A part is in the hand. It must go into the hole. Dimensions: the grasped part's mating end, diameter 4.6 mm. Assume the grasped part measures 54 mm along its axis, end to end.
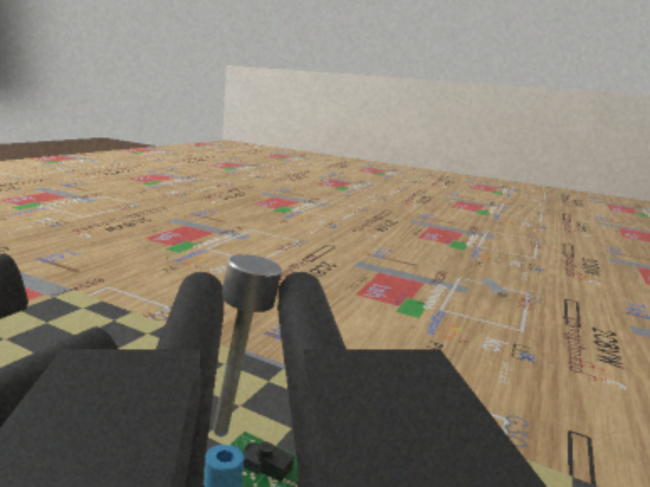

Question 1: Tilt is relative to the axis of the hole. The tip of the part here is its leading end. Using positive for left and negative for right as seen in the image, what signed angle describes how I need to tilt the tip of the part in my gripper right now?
-7°

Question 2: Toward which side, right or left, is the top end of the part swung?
right

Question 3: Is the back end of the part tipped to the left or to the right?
right

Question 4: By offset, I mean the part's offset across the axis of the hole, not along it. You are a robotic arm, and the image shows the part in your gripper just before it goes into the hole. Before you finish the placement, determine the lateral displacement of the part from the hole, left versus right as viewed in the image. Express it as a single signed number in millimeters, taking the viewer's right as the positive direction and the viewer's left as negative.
-2.1 mm

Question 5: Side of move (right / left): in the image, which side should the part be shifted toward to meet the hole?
Right

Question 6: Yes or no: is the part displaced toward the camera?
No

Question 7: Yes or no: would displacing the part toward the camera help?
Yes
